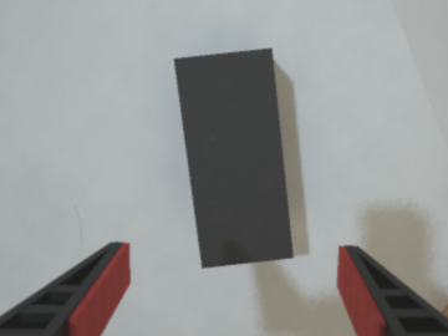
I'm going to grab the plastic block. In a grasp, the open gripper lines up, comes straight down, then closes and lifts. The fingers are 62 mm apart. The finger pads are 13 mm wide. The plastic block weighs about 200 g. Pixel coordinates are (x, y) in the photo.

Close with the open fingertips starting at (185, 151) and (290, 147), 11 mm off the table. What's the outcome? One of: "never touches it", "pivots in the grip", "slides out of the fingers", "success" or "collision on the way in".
success
